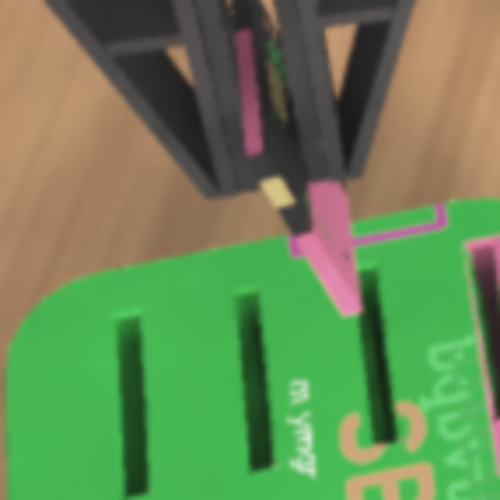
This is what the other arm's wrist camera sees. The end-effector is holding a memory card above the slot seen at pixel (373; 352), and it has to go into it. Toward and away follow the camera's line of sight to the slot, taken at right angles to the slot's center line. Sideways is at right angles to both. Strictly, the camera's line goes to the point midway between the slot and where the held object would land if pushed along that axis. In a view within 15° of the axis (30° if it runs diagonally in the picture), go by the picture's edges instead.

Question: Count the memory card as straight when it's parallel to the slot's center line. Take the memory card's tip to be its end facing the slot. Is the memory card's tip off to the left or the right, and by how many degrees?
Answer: The right, 7°
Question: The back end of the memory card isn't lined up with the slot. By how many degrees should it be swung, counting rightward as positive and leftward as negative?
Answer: +7°
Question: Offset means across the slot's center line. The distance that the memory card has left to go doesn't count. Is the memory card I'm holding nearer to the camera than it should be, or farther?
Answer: It's farther than it should be.
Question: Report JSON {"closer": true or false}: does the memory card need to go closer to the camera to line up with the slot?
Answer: {"closer": true}
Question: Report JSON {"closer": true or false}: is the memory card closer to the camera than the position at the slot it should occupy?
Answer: {"closer": false}
